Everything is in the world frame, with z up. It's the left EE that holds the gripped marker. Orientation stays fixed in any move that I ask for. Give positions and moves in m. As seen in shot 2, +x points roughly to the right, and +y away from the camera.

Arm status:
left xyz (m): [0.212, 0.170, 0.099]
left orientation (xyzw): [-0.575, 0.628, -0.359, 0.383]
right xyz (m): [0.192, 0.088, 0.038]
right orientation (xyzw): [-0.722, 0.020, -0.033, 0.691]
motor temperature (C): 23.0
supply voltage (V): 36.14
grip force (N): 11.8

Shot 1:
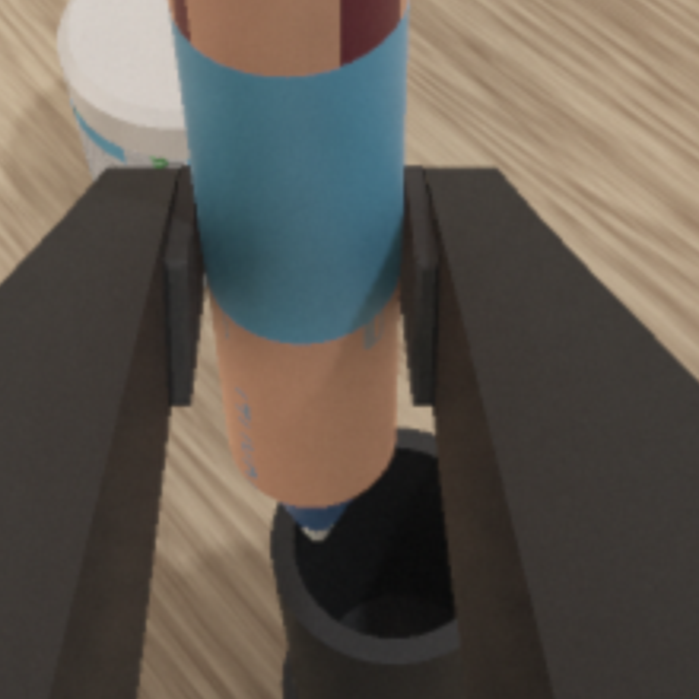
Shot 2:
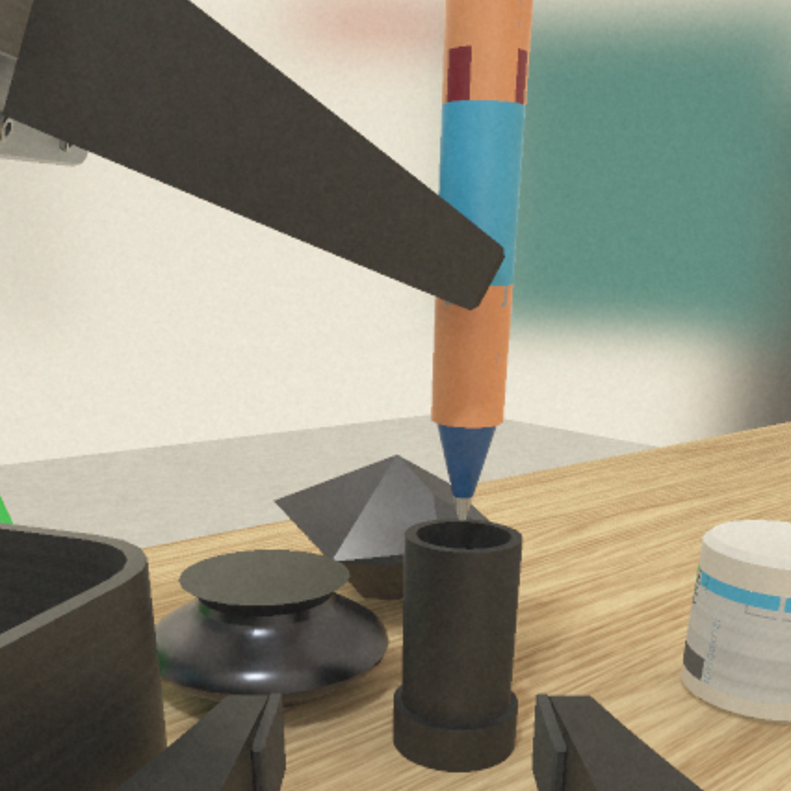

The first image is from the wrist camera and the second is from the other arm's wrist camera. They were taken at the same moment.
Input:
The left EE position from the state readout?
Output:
[0.212, 0.170, 0.099]
